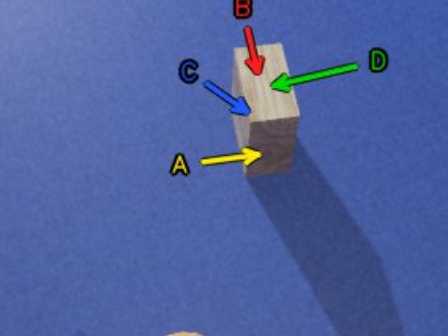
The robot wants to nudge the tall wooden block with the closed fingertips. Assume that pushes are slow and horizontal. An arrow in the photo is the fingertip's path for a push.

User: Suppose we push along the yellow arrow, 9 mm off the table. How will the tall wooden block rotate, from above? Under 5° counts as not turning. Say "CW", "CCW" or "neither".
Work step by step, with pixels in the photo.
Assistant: The push goes from (203, 161) to (257, 154).
In the photo, it goes mostly right.
The center of mass is at (262, 111). Projected to the push's height, it's at (260, 131).
The push's line passes below the center of mass.
Pushing right, below the center of mass, turns it counterclockwise.
Answer: CCW
